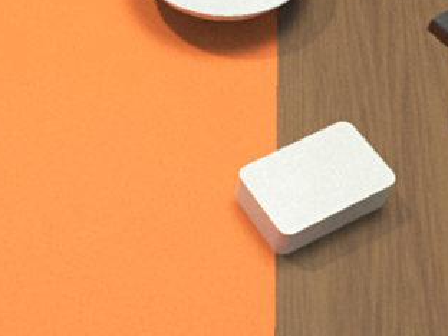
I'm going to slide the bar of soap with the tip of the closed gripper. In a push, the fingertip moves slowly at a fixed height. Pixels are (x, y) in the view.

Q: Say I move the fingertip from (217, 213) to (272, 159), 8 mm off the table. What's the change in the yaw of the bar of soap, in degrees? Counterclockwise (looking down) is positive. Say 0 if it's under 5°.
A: -33
